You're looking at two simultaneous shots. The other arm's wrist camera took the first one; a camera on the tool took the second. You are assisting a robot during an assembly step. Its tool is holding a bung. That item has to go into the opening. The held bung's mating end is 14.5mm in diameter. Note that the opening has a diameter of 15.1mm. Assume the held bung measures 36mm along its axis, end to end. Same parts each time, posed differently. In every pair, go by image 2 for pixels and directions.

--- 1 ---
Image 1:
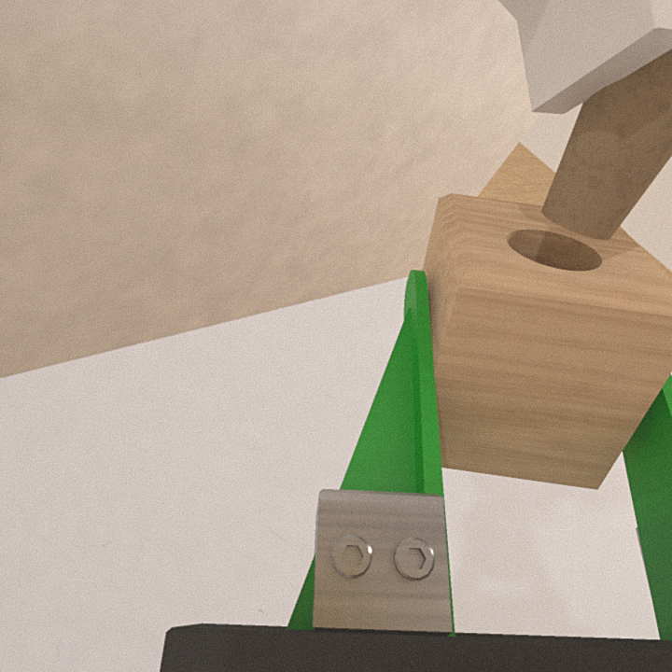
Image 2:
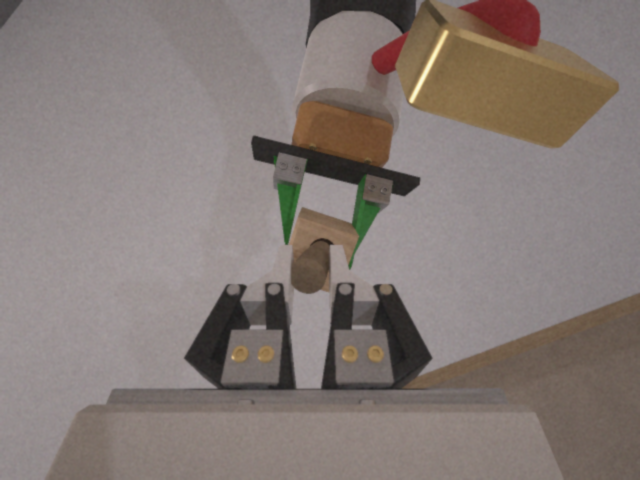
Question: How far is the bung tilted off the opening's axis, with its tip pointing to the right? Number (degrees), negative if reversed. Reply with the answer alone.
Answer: 9

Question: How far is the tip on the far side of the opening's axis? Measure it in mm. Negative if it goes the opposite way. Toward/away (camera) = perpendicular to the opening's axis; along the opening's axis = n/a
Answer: -2
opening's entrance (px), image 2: (322, 251)
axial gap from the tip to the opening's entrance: 5 mm

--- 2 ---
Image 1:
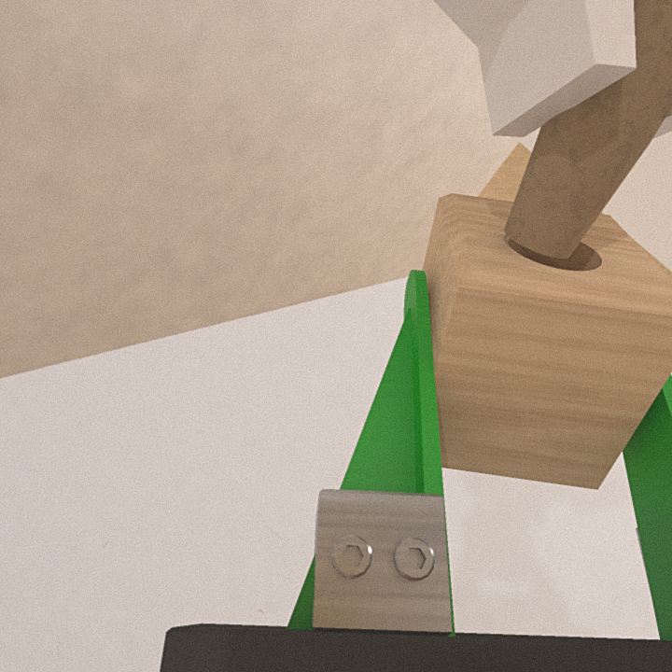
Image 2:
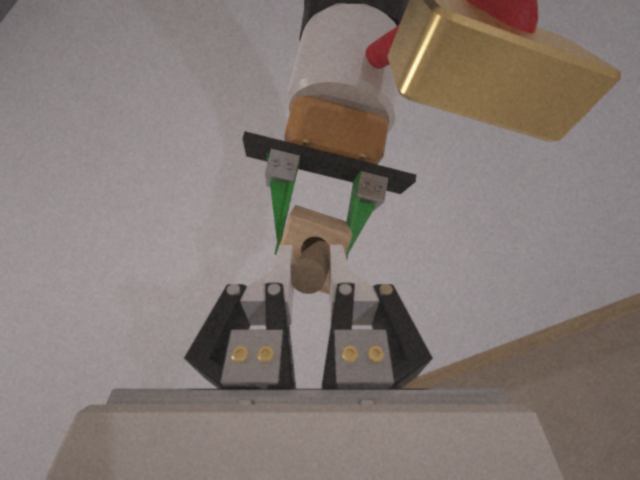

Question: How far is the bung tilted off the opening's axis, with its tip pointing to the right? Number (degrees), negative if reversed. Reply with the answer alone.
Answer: 10

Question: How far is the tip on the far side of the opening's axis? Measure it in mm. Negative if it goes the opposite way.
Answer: 0
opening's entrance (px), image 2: (314, 250)
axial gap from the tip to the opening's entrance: 1 mm

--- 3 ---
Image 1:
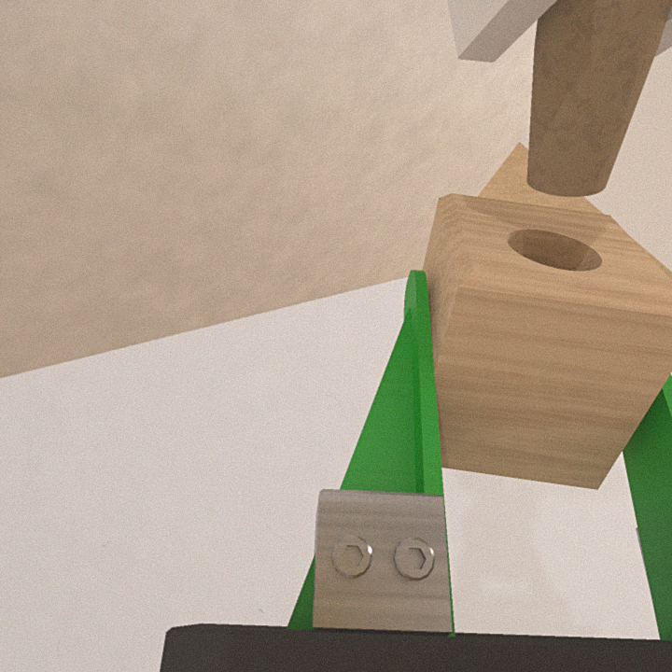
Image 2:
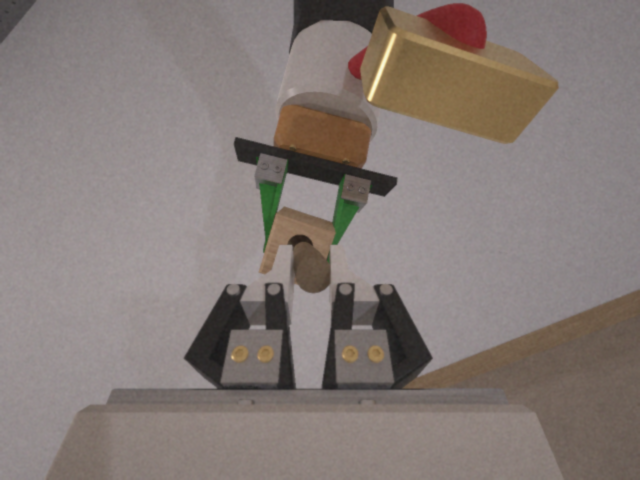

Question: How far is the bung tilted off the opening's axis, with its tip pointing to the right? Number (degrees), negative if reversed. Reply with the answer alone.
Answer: -10

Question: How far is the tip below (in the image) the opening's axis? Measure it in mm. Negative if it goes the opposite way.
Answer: 0
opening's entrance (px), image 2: (300, 247)
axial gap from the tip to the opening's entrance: 11 mm

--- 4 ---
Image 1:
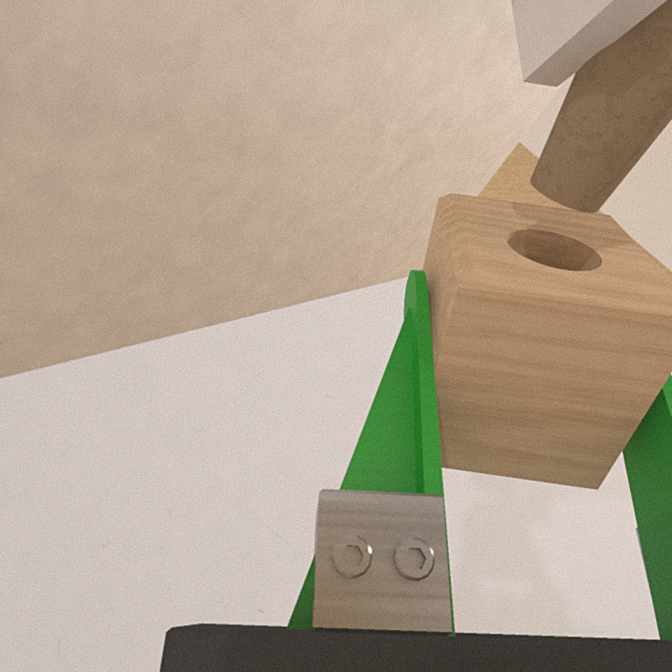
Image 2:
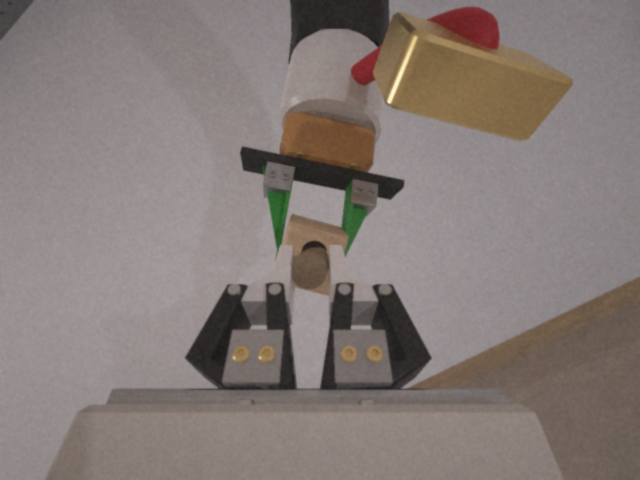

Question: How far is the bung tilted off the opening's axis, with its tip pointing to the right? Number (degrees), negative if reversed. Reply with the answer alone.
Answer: 8

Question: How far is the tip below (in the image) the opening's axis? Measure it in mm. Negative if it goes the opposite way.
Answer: 0
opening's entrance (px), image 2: (314, 253)
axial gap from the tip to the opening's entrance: 9 mm
